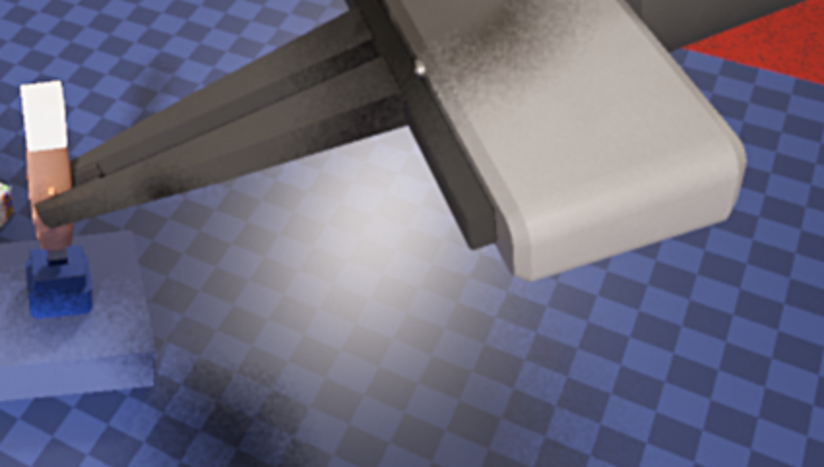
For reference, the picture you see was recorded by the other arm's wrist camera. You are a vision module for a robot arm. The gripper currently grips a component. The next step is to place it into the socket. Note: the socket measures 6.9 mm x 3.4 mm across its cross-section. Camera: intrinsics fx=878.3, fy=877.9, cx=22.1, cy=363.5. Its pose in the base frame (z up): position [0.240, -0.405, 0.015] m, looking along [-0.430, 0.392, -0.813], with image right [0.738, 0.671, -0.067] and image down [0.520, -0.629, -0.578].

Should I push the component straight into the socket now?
Yes. It's lined up and straight, so push it straight in.

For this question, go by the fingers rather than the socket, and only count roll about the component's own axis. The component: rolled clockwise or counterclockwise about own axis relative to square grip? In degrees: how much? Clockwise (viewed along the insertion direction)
Hard to tell from this view: somewhere between 23° clockwise and 10° counterclockwise. I'd look again from closer, or from another side.

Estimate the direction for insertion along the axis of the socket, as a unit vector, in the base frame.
[0.00, 0.00, -1.00]

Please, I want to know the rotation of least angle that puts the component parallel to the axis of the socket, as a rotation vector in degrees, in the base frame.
[-1, 1, 0]

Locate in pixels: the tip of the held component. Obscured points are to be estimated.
(57, 256)

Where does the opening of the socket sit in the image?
(57, 261)

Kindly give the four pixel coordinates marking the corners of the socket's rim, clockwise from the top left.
(46, 259), (67, 256), (68, 264), (47, 266)

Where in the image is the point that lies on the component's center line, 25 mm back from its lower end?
(51, 200)

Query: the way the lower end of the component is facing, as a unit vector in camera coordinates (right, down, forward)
[0.10, 0.58, 0.81]

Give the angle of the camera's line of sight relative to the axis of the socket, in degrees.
42

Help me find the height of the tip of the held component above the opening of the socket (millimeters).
2.6

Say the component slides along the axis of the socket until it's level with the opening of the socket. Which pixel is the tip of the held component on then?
(57, 261)

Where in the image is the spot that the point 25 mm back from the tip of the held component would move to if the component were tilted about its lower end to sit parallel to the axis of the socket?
(54, 200)

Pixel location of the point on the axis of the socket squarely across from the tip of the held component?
(57, 256)
